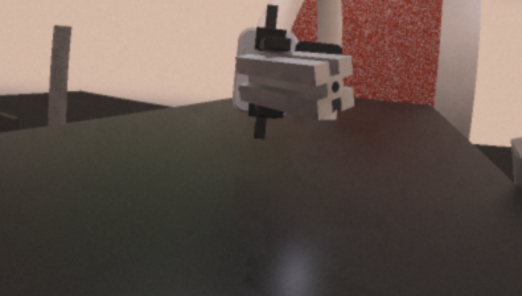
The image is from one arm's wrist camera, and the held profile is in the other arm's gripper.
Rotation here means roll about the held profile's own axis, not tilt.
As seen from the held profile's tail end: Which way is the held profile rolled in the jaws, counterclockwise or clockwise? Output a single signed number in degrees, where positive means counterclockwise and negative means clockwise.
-15.2
